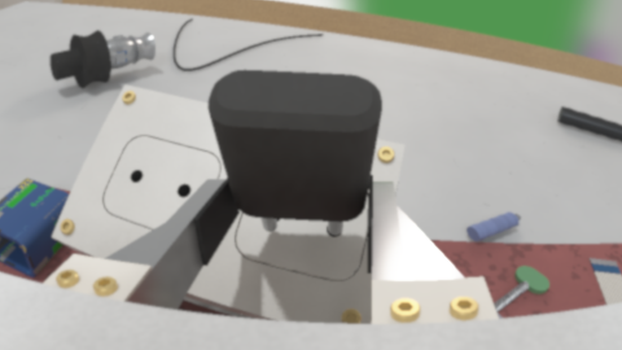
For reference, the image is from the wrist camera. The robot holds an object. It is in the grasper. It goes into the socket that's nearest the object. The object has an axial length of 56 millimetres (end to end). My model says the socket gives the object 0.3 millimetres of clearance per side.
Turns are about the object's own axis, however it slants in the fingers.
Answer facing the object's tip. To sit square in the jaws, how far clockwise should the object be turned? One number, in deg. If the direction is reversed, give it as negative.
-1.6
